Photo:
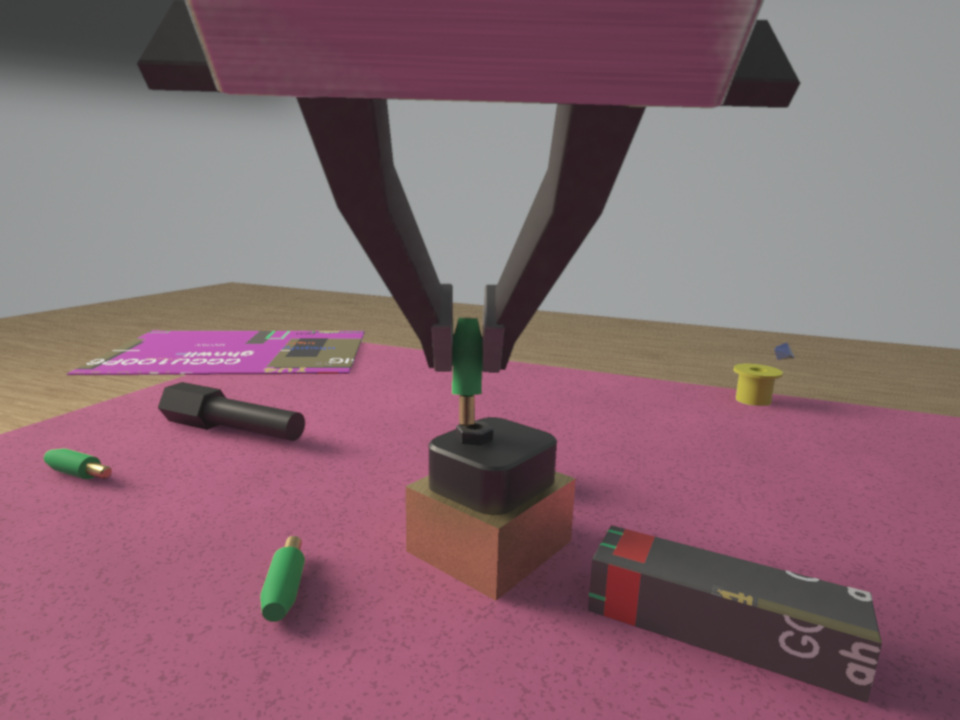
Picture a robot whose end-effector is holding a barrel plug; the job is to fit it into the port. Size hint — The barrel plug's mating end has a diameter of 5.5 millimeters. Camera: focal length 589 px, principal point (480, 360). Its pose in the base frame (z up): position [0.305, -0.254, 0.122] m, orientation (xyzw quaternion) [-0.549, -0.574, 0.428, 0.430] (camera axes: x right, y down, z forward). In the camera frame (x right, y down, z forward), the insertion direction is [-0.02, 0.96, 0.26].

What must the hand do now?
Tilt the barrel plug's back end 13° towards the camera, pivoting on its leading end. Shift the barrel plug 3 mm right. Then guide it straight in.

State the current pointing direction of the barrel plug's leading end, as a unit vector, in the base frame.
[0.22, 0.02, -0.98]

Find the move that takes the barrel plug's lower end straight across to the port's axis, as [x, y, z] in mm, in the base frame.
[-0.6, 2.7, 0.0]

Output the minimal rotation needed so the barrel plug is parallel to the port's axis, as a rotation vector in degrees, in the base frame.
[-1, 13, 0]
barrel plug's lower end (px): (466, 425)
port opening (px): (474, 426)
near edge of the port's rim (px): (474, 429)
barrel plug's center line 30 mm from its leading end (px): (467, 338)
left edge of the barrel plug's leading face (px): (461, 425)
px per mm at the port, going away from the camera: 1.1

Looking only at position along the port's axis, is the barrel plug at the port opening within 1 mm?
yes
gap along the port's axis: 1 mm
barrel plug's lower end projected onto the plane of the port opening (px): (466, 426)
